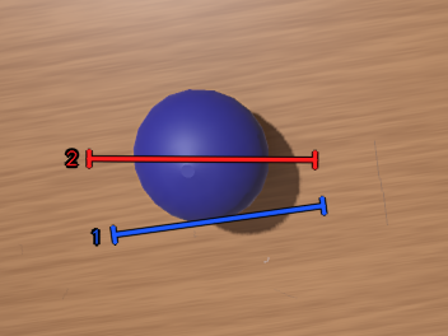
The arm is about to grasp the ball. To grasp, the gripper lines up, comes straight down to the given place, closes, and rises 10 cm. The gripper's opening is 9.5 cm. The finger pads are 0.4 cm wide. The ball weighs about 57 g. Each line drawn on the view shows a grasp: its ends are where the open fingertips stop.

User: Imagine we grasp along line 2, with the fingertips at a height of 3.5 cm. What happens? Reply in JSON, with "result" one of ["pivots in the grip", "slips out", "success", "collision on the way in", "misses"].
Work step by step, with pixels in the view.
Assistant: Open fingertips: (89, 158) and (315, 159)
Way in: clear.
The fingers overlap it by 2.2 cm from their tips.
Width at the pads: 5.3 cm
Once gripped, the pads press on it about 10° from head-on.
Weight: about 57 g
Center of mass: (203, 157), 0.1 cm horizontally from the middle of where it's gripped
The pads can hold that.
Answer: {"result": "success"}
